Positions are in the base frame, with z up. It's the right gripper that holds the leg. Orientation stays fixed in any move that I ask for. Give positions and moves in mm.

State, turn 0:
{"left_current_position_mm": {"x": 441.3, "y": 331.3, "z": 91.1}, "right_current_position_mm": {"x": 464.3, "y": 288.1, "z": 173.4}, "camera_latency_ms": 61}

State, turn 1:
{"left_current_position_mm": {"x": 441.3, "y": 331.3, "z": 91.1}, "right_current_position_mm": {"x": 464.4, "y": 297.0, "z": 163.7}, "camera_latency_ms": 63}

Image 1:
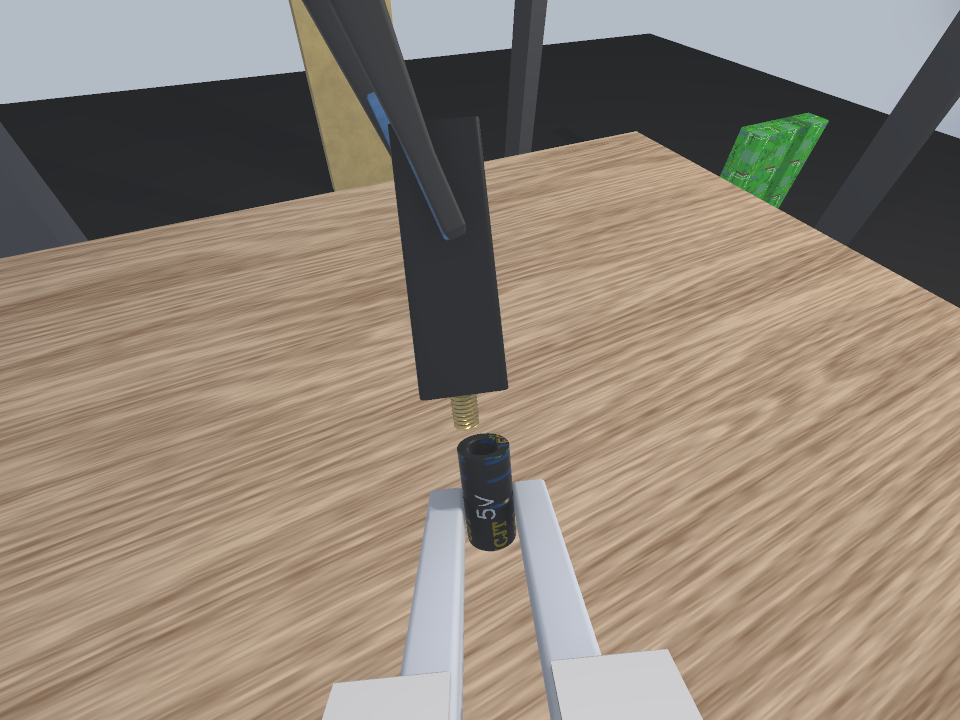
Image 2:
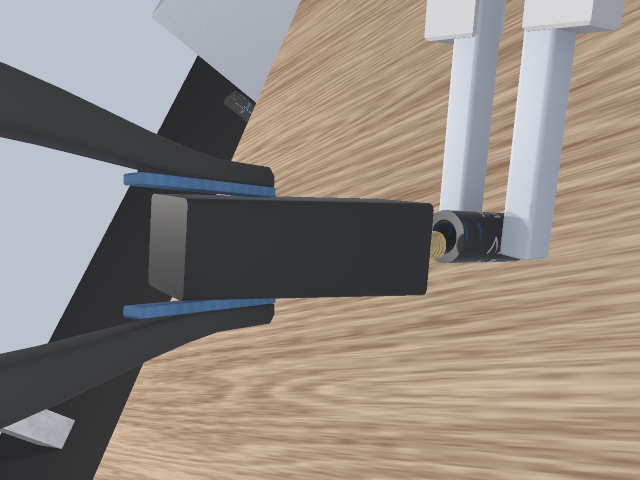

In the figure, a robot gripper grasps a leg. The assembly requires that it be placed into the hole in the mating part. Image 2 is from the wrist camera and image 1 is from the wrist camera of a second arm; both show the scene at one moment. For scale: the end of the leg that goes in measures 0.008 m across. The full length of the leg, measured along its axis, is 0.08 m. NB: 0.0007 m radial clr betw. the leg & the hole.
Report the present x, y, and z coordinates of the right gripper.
{"x": 464.4, "y": 297.0, "z": 163.7}
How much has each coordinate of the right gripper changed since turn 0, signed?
{"x": 0.1, "y": 8.9, "z": -9.7}
